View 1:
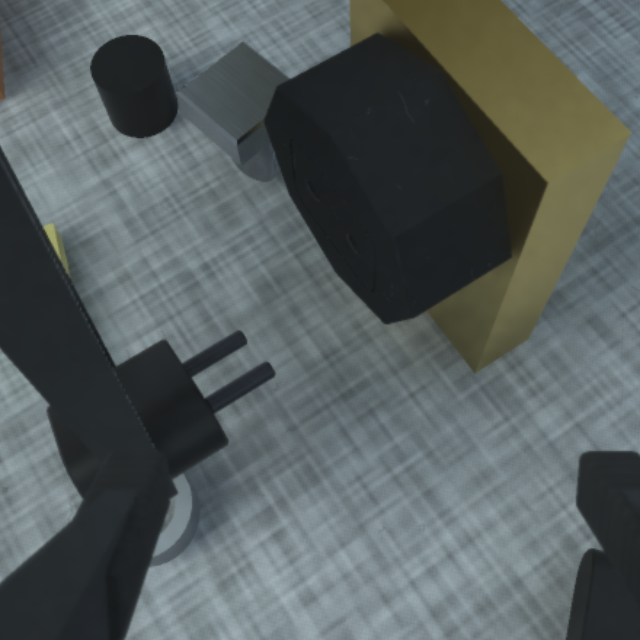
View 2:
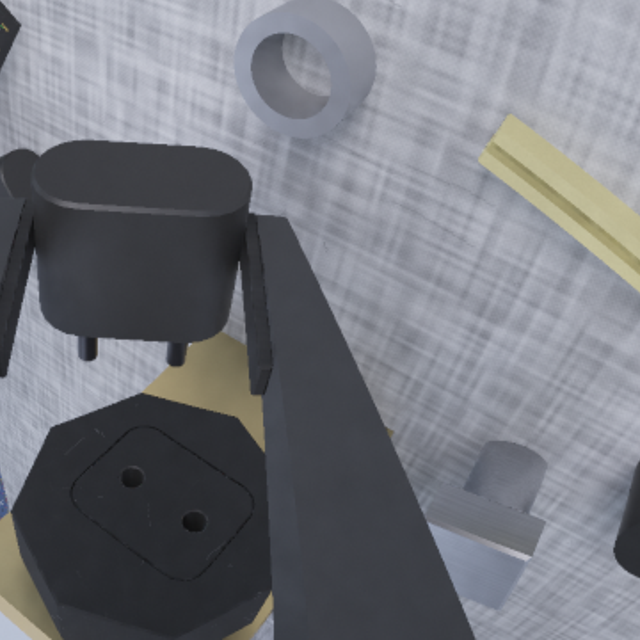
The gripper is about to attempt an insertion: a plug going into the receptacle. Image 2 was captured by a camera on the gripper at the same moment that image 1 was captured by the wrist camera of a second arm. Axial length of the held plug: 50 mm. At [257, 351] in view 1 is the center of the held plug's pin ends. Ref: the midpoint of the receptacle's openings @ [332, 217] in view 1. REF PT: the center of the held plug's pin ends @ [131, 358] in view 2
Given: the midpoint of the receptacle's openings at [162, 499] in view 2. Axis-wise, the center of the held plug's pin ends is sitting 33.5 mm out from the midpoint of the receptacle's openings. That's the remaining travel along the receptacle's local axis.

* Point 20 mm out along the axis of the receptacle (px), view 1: [264, 256]
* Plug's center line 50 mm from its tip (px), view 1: [73, 462]
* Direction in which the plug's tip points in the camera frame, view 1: [0.84, -0.50, 0.20]
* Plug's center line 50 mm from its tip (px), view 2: [142, 173]
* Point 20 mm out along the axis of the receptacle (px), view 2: [169, 457]
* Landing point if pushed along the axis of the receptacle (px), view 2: [126, 439]
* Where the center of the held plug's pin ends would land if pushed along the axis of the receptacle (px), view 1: [371, 282]

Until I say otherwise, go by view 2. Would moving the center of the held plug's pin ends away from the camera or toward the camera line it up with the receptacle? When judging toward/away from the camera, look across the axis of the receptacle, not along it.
Toward

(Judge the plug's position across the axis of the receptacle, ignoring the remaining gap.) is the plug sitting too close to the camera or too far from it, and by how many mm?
too far from the camera, 16.1 mm

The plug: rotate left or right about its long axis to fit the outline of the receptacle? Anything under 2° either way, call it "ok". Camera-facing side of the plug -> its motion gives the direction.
Left

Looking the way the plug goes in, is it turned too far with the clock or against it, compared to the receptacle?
Against it

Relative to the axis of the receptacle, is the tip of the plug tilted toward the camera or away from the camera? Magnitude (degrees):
0°

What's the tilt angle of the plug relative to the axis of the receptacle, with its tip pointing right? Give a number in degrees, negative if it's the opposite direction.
0

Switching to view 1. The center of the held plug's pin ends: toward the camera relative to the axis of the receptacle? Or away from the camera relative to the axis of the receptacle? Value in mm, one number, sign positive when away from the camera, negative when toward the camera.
-0.2
